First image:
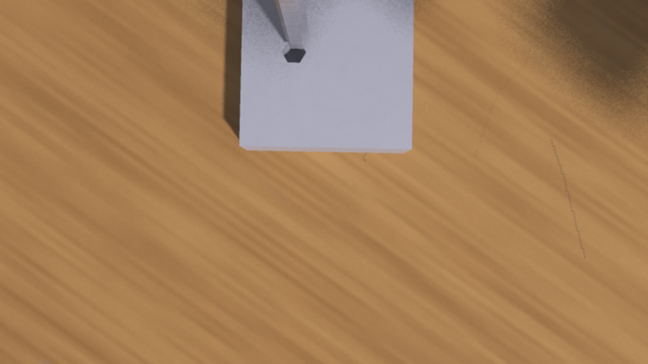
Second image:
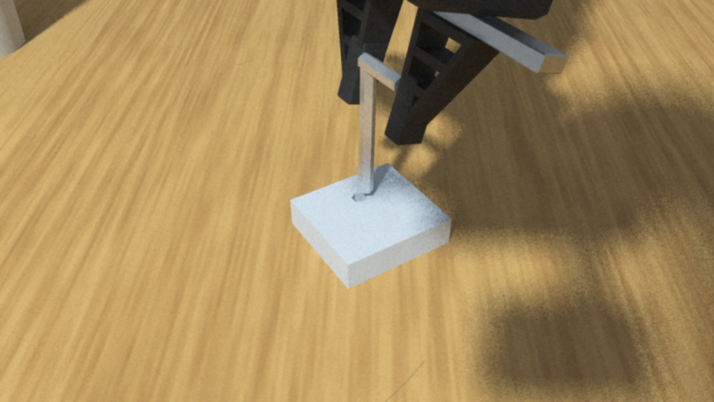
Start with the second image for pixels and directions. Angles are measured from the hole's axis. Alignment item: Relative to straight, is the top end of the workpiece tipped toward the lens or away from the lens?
The top end is tipped 2° away from the lens.

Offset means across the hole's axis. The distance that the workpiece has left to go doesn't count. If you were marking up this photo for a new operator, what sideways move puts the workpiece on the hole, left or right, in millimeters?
Left, 3 mm

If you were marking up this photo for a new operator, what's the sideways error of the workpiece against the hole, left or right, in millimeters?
Right, 3 mm

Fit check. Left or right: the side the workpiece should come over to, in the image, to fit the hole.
Left
